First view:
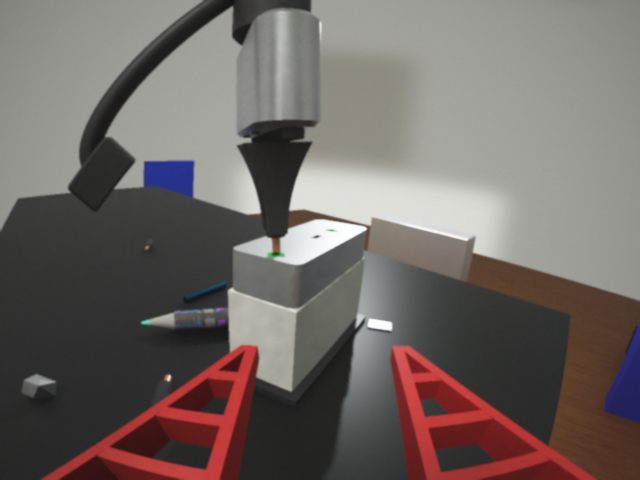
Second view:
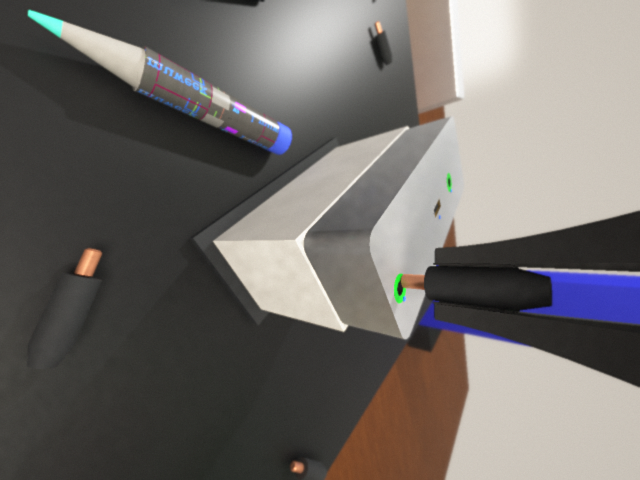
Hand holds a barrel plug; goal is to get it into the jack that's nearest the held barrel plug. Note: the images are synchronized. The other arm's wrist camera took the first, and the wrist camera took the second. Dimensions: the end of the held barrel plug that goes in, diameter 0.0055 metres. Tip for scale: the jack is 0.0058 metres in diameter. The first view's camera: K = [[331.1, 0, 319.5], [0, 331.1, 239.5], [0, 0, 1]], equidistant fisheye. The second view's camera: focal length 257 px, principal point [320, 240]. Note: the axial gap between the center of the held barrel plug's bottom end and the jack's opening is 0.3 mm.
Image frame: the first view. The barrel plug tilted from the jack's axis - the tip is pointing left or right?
Right
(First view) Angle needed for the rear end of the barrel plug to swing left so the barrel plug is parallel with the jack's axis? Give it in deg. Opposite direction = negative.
-5.4
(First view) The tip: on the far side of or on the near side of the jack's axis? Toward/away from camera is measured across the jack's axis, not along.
Far side
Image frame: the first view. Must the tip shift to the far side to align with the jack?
No
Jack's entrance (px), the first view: [275, 254]
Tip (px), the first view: [276, 252]
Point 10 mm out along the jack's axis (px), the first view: [276, 239]
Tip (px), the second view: [402, 280]
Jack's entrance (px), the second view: [400, 288]
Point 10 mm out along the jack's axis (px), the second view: [426, 291]
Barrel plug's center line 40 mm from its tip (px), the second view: [536, 290]
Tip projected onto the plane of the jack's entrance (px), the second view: [401, 280]
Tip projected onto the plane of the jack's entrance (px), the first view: [276, 252]
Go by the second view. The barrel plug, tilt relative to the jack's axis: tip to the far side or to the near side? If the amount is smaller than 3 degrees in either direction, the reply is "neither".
Far side
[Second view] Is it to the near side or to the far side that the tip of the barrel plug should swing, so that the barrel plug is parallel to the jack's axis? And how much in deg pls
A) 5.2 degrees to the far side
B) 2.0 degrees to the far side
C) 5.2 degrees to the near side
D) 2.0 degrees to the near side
C
